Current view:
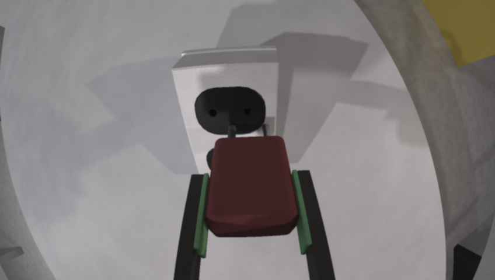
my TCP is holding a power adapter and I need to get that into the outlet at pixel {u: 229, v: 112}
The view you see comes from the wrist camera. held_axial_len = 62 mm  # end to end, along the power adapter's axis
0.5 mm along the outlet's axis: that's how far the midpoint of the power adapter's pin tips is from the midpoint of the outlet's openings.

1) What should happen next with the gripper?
Shift the power adapter 11.2 mm left and 8.1 mm closer to the camera. Then slide it straight in.
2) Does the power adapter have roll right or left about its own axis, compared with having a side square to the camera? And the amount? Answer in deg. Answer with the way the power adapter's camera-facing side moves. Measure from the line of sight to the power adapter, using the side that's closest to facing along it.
0.6° left
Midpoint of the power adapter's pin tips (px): [249, 126]
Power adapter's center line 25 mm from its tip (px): [250, 158]
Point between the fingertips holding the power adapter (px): [250, 179]
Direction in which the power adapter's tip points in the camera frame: [-0.02, -0.65, 0.76]
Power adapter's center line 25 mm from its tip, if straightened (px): [248, 158]
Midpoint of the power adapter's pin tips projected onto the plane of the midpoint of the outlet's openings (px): [249, 126]
